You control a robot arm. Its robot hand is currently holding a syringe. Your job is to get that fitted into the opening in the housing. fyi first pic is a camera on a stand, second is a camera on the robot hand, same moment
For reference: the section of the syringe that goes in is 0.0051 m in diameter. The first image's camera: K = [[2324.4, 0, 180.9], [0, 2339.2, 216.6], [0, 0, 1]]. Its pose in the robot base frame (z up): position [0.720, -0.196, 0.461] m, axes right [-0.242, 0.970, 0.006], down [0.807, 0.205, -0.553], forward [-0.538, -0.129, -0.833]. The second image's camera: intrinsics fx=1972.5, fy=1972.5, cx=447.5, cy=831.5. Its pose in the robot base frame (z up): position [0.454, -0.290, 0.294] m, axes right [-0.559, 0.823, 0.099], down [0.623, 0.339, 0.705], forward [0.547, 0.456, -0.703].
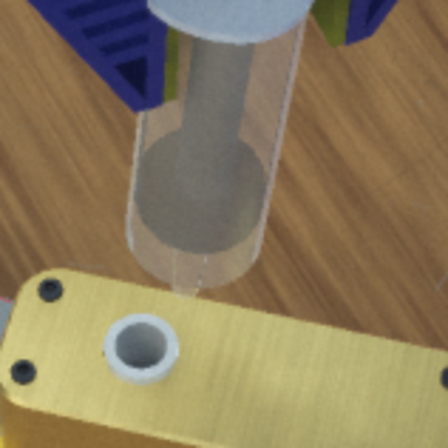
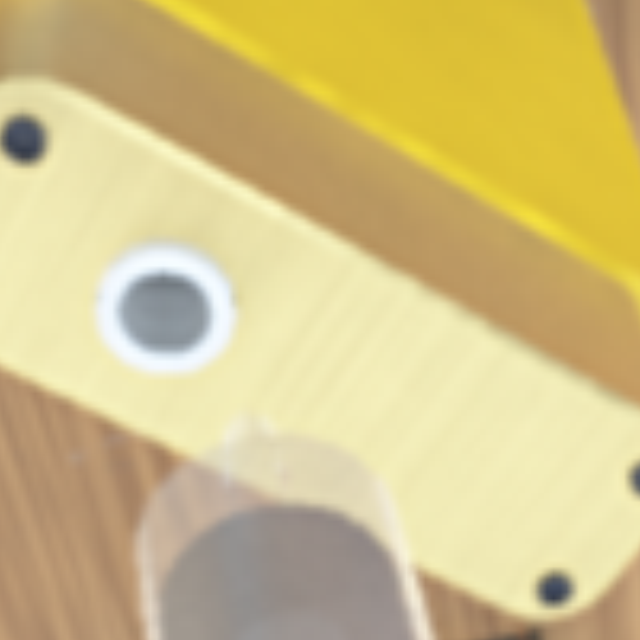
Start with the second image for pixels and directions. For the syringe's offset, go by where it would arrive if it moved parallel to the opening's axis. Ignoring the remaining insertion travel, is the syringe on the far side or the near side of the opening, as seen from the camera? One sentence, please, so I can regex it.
It is on the far side.
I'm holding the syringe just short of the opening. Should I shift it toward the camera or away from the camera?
I should shift it toward the camera.
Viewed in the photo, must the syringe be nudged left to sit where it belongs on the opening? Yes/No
Yes
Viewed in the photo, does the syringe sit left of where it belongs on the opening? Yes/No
No
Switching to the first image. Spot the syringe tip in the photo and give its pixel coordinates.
x=185, y=288
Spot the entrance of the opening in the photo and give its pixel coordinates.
x=141, y=345
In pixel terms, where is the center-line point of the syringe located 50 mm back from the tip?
x=216, y=90
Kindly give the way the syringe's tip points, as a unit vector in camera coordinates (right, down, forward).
[-0.09, 0.57, 0.82]
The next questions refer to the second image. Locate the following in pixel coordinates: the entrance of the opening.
x=165, y=314
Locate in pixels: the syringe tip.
x=247, y=433
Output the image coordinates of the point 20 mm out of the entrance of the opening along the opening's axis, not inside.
x=164, y=440
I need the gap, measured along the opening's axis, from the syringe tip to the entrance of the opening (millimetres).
17 mm
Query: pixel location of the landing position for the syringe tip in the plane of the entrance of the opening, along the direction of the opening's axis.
x=242, y=329
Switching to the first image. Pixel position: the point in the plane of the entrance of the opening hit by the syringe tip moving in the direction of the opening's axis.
x=184, y=343
